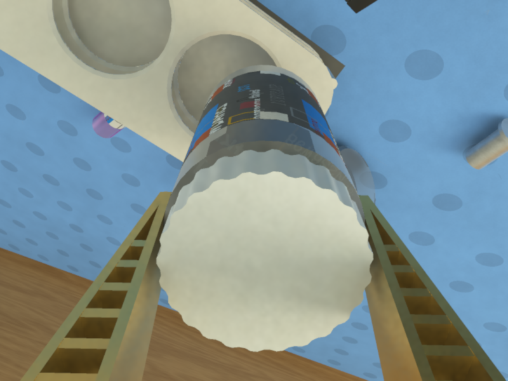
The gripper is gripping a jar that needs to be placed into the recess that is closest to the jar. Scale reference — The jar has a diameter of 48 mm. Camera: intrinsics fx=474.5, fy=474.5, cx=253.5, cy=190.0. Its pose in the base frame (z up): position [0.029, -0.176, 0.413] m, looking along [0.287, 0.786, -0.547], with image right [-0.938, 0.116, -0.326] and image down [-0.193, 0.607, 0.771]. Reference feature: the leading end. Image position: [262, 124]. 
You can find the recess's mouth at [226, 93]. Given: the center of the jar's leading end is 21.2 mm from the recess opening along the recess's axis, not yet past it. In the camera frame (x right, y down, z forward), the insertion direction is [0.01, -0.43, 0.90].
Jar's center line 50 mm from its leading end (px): [263, 173]
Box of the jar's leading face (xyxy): [208, 69, 316, 173]
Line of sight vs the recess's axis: 14°
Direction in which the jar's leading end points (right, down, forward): [0.01, -0.43, 0.90]
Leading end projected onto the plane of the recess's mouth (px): [262, 109]
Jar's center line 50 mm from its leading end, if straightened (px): [263, 173]
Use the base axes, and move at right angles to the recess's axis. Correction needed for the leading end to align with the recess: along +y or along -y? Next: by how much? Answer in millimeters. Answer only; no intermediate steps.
-y, 8.3 mm
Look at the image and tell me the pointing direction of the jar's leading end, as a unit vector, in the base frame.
[0.33, 0.45, -0.83]
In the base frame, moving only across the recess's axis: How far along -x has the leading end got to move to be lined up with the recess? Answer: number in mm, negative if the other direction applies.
-15.1
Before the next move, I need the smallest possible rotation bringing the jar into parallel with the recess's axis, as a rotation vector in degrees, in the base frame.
[0, 0, 0]
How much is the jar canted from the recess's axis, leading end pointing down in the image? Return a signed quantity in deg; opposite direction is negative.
0
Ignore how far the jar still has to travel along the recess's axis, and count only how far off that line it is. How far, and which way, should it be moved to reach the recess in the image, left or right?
15.6 mm left
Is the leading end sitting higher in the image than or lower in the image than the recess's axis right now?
Lower
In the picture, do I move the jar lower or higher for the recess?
Move it higher in the picture.
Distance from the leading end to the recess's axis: 17.3 mm
